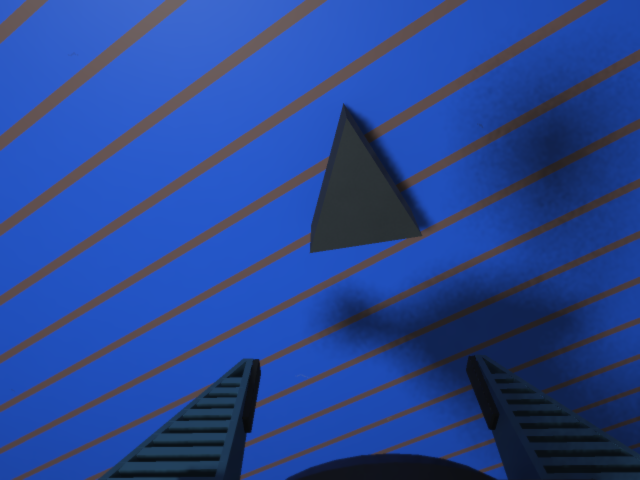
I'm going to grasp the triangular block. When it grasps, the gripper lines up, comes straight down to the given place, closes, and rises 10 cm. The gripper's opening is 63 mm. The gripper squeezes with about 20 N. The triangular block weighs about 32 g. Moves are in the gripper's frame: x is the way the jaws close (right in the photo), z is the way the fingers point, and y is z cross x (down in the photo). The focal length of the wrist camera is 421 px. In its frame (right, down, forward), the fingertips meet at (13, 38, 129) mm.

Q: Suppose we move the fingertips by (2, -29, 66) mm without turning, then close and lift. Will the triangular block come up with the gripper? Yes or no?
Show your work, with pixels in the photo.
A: Open fingertips: (278, 193) and (432, 189)
Their height above the table: 23 mm
Way in: clear.
The fingers overlap it by 4 mm from their tips.
Width at the pads: 29 mm
Once gripped, the pads press on it about 25° from head-on.
Weight: about 32 g
Center of mass: (357, 193), 5 mm horizontally from the middle of where it's gripped
The pads can hold that.
Answer: Yes
